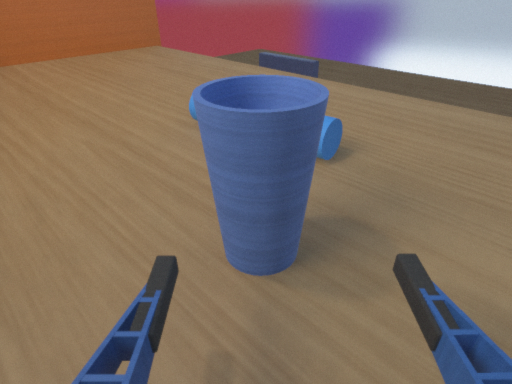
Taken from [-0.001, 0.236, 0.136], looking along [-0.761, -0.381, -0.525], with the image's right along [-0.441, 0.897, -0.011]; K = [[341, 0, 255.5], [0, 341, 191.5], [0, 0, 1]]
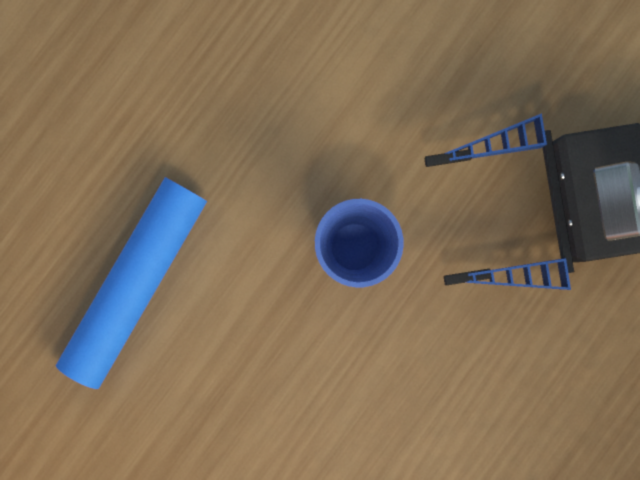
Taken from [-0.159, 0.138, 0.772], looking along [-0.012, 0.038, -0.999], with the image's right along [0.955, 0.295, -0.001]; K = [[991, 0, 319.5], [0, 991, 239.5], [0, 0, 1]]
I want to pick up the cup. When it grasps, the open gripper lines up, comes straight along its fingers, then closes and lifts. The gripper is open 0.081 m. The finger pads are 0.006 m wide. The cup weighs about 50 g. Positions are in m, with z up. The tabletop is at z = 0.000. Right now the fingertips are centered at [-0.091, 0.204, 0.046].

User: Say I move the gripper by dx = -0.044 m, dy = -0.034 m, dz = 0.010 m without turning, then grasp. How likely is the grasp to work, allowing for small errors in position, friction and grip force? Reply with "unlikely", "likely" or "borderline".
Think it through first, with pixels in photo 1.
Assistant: Open fingertips: [173, 171] and [337, 169]
Their height above the table: 0.056 m
Way in: clear.
The fingers overlap it by 0.021 m from their tips.
Width at the pads: 0.051 m
Once gripped, the pads press on it about 10° from head-on.
Weight: about 50 g
Center of mass: [260, 182]
The pads can hold that.
Answer: likely
